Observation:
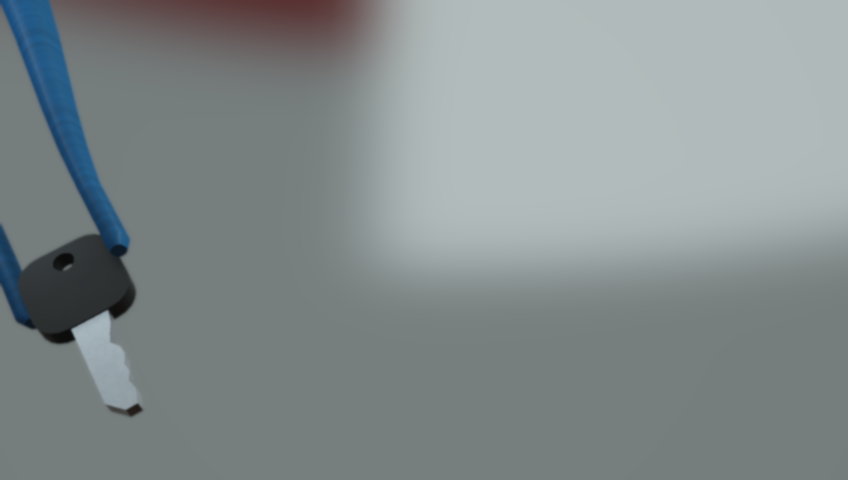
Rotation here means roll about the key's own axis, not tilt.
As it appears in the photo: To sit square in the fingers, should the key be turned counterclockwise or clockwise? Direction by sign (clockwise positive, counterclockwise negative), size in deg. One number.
-19
